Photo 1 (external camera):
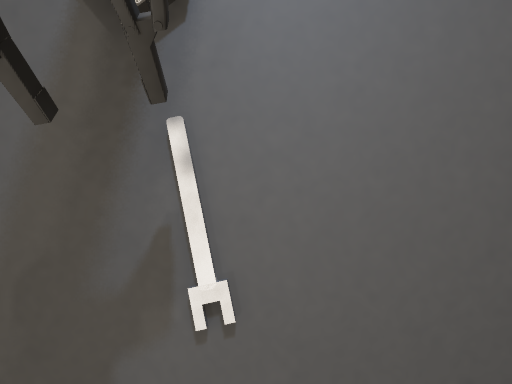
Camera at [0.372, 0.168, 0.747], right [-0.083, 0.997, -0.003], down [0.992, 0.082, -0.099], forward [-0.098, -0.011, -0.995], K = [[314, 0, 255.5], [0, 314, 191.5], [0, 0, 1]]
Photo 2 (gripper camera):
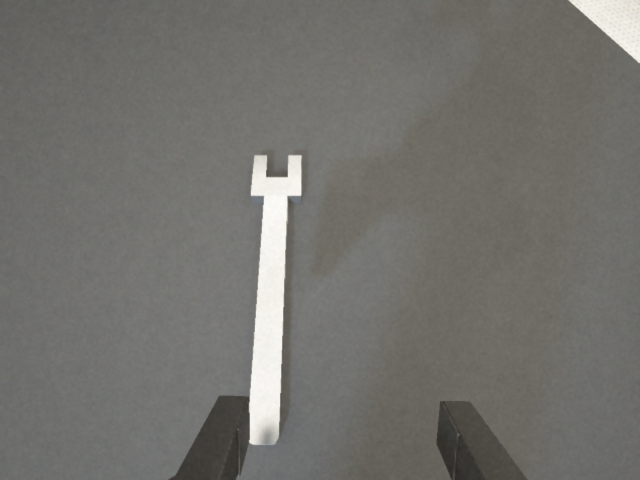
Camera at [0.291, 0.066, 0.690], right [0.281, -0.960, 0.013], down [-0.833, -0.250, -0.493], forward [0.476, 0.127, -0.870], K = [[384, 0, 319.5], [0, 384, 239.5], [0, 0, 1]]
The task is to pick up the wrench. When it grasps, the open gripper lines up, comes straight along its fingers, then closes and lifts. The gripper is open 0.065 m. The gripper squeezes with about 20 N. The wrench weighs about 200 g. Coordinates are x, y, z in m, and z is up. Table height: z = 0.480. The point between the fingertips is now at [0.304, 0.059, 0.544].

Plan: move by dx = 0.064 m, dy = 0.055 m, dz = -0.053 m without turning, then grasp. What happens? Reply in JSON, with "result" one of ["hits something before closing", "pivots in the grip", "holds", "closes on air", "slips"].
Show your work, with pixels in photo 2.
Open fingertips: [214, 275] and [329, 278]
Their height above the table: 0.011 m
Way in: clear.
The fingers overlap it by 0.004 m from their tips.
Width at the pads: 0.014 m
Once gripped, the pads press on it head-on.
Weight: about 200 g
Center of mass: [273, 262]
The pads can hold that.
Answer: {"result": "holds"}
